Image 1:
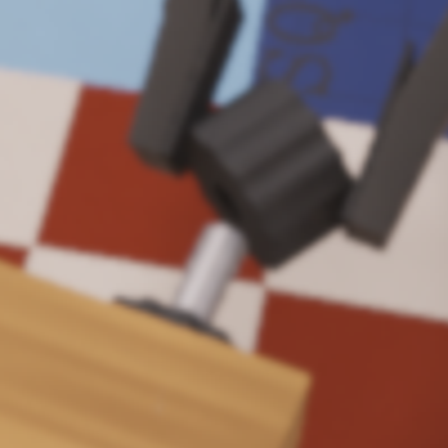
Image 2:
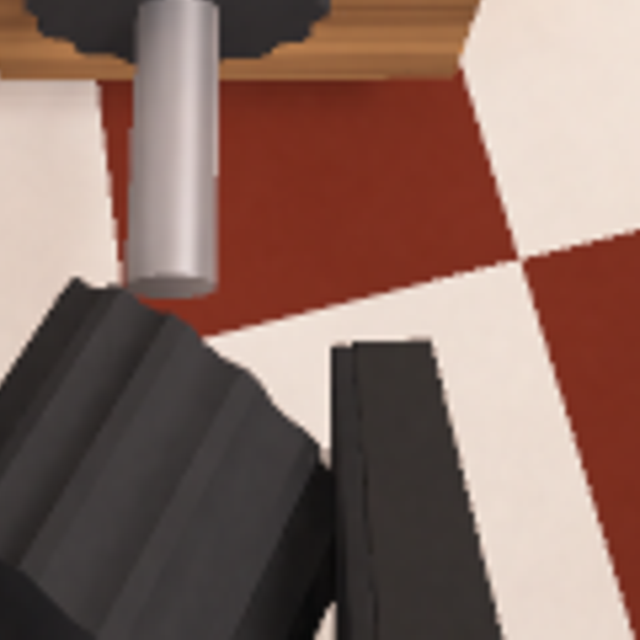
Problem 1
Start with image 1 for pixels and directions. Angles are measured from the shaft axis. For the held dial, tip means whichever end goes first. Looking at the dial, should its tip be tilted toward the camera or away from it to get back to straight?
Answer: toward
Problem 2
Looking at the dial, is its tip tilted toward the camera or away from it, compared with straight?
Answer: away
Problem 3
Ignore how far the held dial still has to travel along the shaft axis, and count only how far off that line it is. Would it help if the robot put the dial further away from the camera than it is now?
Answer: No
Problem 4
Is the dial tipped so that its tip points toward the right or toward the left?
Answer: Its tip points toward the left.
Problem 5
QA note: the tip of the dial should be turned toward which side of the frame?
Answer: Right
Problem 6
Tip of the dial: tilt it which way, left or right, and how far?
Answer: 30° to the right
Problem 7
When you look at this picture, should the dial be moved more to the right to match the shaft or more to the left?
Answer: right
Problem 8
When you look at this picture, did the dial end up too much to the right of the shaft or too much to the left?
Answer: left
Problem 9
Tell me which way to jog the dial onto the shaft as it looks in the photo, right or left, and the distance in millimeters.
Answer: Right, 2.0 millimeters
